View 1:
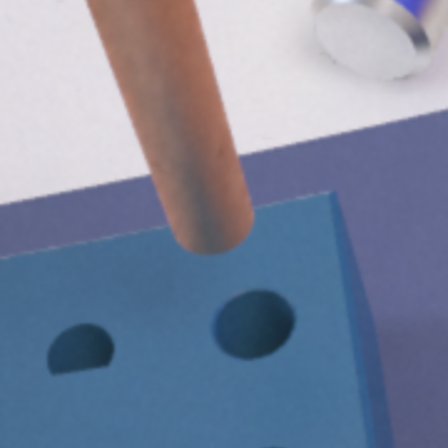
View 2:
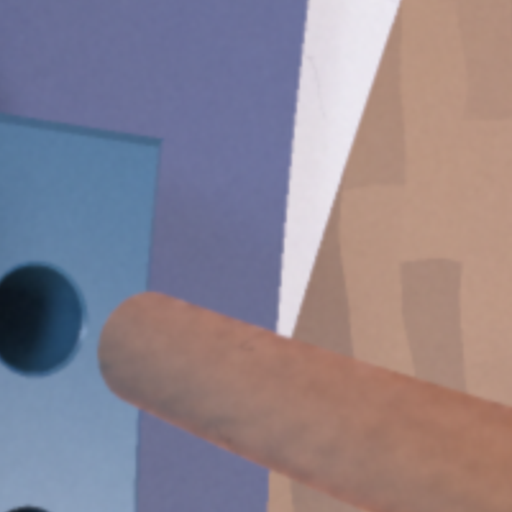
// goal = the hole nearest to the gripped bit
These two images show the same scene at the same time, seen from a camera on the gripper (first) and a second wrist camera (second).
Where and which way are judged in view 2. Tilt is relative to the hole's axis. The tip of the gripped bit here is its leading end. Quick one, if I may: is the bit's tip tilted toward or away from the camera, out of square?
Toward
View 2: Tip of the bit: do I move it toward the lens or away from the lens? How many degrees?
Away from the lens, 5°
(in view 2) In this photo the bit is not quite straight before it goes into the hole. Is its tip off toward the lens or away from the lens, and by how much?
Toward the lens, 5°
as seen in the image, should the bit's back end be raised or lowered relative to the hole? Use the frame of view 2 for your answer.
it should be raised.
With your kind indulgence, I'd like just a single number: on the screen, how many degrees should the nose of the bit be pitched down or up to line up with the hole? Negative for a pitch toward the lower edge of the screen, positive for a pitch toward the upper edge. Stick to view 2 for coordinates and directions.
-4°
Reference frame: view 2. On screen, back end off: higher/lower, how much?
Lower, 4°
